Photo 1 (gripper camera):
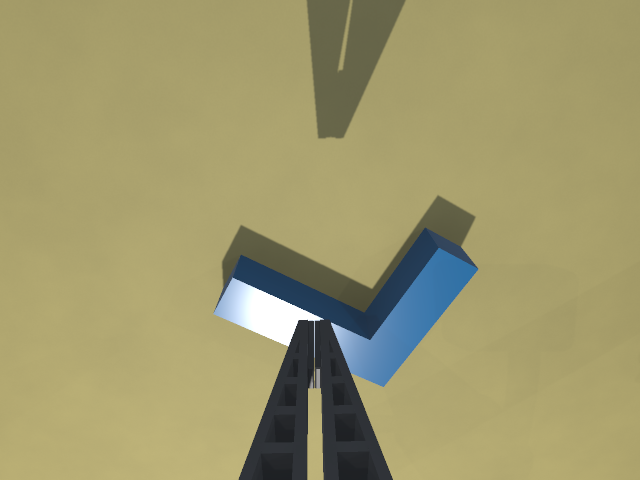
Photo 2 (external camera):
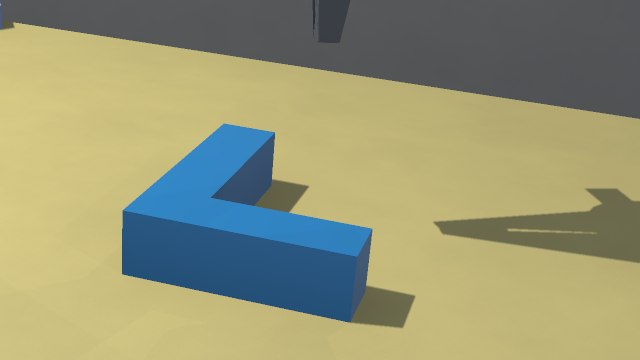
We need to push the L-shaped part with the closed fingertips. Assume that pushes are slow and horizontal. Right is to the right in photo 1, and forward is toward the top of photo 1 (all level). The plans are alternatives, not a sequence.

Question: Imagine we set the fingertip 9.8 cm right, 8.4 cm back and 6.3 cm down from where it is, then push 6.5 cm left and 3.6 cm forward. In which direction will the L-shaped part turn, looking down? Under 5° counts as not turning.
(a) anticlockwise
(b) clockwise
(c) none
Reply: c

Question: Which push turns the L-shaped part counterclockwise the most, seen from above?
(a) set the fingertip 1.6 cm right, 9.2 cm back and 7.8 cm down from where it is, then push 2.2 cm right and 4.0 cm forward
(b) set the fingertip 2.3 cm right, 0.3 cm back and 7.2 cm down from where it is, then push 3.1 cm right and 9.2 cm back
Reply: (a)

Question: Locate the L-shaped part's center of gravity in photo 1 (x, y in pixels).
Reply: (351, 311)
